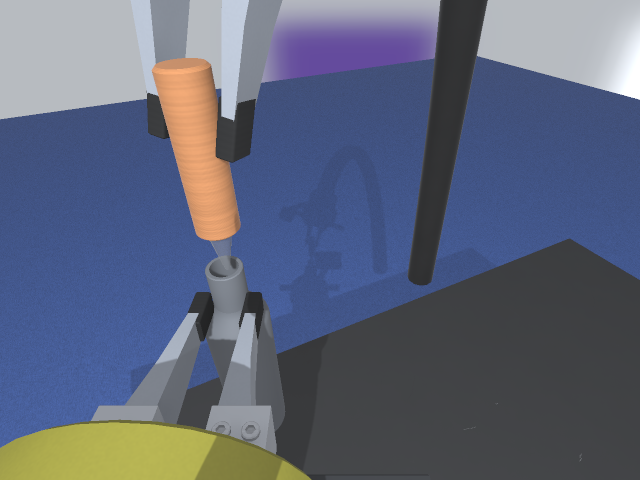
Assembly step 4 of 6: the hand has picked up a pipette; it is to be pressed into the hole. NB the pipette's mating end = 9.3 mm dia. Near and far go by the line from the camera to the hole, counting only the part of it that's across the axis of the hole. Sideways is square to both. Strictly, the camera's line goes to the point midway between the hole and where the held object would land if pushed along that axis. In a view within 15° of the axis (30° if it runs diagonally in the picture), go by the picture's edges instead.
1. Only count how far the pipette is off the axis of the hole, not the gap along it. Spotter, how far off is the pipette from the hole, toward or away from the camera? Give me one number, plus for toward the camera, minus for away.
+4.4 mm
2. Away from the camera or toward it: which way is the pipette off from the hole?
toward
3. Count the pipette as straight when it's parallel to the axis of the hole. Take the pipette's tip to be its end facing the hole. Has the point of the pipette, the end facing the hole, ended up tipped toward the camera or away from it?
Toward the camera
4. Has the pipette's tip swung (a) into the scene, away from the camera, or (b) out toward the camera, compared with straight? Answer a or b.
b
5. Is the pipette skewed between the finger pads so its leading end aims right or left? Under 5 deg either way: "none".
right
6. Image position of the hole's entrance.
(224,267)
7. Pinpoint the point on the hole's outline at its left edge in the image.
(209,270)
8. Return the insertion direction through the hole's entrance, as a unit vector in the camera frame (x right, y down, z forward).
[0.01, 0.77, 0.64]
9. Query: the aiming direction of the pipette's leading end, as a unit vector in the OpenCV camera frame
[0.02, 0.80, 0.60]
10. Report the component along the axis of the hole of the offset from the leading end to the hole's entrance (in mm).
2.8
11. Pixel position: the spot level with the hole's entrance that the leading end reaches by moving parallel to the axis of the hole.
(228,273)
